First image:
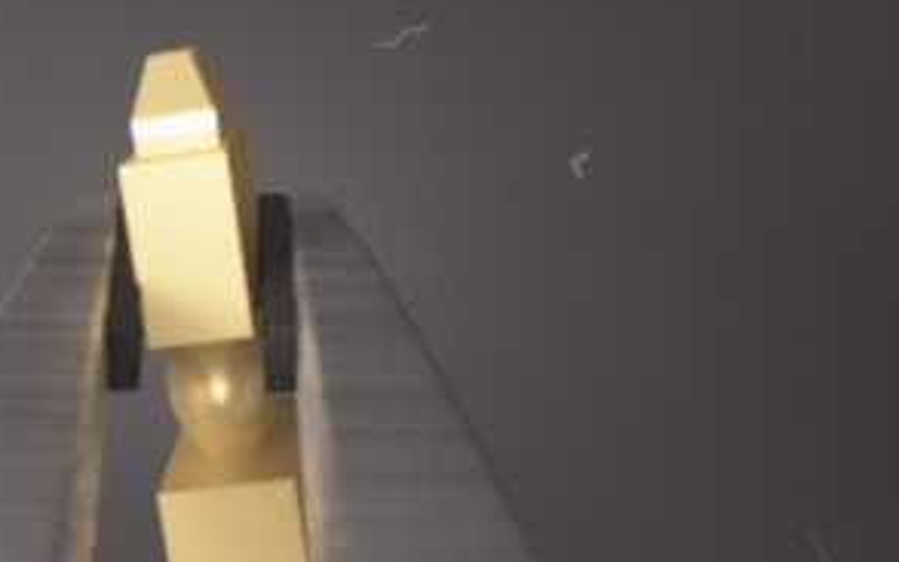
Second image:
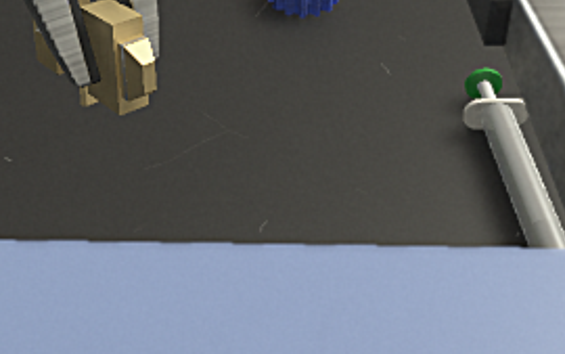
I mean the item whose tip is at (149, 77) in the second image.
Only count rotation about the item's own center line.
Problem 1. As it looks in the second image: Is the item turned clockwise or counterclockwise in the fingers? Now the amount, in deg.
5.5° clockwise
